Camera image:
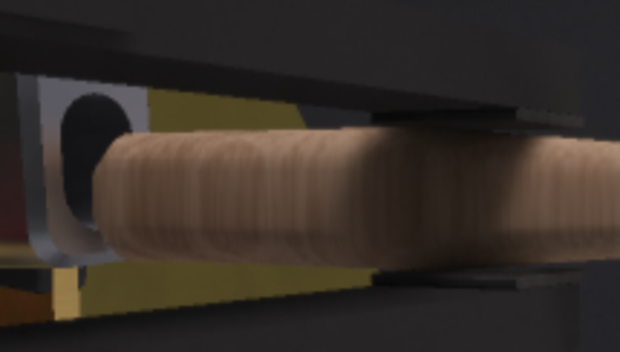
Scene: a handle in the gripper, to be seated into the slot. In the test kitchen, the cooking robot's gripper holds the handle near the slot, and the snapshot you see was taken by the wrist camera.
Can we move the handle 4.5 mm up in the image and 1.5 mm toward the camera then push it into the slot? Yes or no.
No. Roll the handle 3° counterclockwise, as seen from its back end. Then make that move, and slide it straight in.

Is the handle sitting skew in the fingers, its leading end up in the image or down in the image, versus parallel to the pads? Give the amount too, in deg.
0°

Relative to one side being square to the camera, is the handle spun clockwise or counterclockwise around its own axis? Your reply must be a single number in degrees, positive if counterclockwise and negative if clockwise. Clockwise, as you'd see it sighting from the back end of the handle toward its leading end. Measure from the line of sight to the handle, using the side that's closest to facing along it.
1

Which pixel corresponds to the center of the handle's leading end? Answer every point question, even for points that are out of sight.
[112, 196]

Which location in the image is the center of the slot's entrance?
[99, 161]

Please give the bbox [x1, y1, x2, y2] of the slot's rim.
[60, 93, 135, 229]

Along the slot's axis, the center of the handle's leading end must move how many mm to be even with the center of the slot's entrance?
0.3 mm

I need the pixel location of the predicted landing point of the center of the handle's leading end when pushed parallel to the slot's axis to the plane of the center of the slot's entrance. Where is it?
[110, 196]
